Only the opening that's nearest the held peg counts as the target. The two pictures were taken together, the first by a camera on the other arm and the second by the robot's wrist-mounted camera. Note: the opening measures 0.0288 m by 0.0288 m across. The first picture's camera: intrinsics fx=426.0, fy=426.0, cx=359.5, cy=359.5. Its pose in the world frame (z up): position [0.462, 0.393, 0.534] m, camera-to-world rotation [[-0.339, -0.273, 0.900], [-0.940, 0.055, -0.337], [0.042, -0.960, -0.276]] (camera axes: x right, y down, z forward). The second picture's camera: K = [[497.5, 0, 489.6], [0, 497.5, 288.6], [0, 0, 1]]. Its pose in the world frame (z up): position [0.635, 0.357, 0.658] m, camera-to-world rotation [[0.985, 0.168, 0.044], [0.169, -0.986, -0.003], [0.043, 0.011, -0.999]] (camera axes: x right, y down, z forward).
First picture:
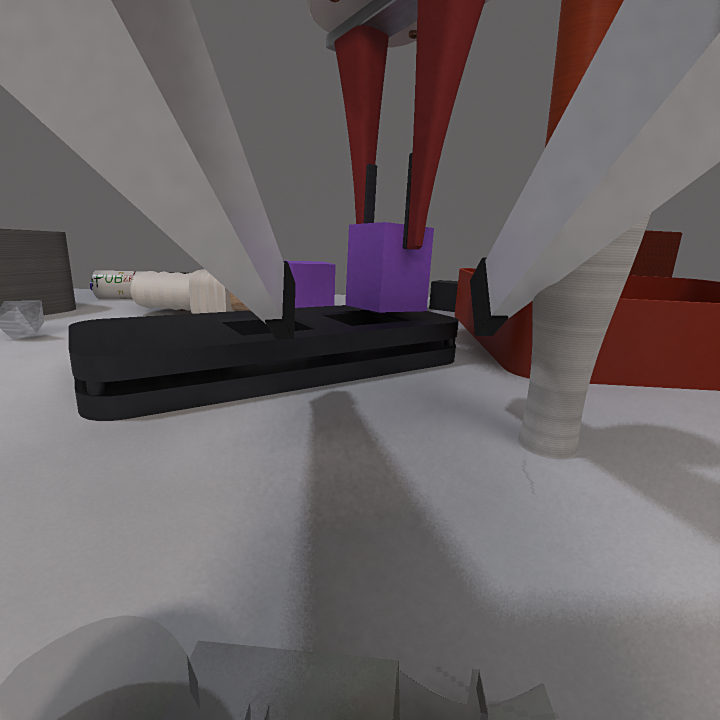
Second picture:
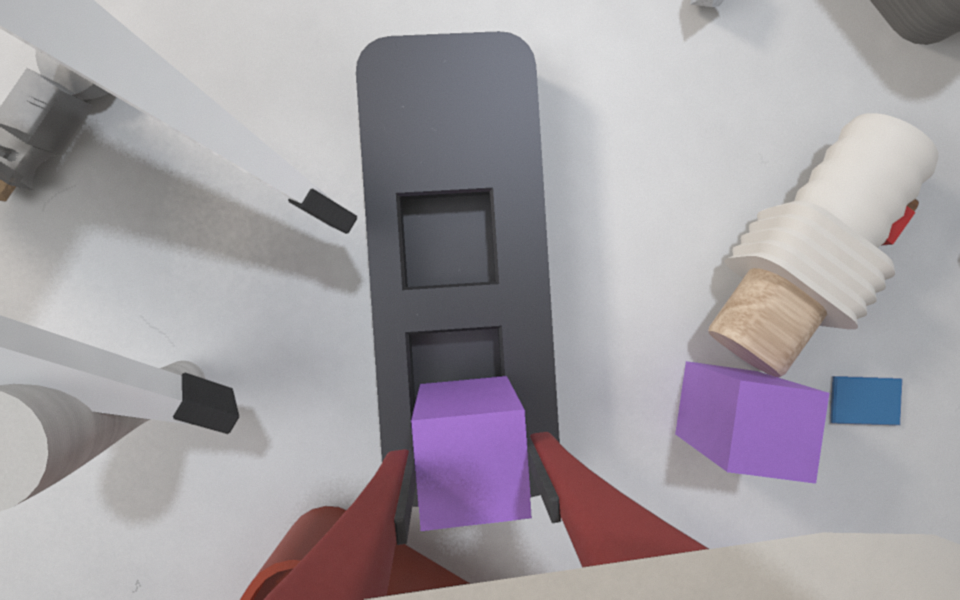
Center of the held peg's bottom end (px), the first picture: [385, 308]
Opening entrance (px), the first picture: [362, 316]
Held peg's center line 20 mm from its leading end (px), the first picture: [388, 264]
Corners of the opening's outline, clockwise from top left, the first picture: [318, 313], [371, 309], [408, 320], [352, 325]
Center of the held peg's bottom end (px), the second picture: [467, 422]
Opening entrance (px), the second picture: [456, 377]
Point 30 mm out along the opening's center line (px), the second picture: [454, 398]
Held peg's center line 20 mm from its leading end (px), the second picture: [469, 445]
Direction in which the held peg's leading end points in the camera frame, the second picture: [-0.08, -0.05, 1.00]
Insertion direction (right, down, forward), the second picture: [-0.04, -0.01, 1.00]
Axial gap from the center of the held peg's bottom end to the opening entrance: 2.8 mm
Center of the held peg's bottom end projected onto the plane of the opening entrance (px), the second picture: [467, 420]
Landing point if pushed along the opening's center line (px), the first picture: [384, 314]
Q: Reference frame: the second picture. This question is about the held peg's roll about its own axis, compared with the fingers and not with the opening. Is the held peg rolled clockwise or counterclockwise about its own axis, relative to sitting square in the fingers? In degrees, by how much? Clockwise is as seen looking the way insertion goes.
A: 1° clockwise
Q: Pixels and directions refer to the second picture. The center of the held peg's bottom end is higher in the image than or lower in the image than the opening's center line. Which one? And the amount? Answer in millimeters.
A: 13.8 mm lower
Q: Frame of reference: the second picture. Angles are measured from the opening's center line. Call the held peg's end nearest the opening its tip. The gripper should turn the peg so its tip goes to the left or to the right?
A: So the tip goes to the right.
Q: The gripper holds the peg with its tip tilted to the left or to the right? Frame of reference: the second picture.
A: The tip is tilted to the left.
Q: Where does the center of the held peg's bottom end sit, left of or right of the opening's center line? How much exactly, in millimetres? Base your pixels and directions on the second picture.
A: 3.3 mm right
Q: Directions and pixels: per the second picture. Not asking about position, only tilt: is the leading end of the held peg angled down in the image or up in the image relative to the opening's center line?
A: Up
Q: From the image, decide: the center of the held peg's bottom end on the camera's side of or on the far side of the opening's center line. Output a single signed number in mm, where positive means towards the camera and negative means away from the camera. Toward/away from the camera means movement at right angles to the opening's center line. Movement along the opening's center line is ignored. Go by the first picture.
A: -10.1
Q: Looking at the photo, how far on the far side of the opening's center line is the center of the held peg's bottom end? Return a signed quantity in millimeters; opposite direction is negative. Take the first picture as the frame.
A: 10.1
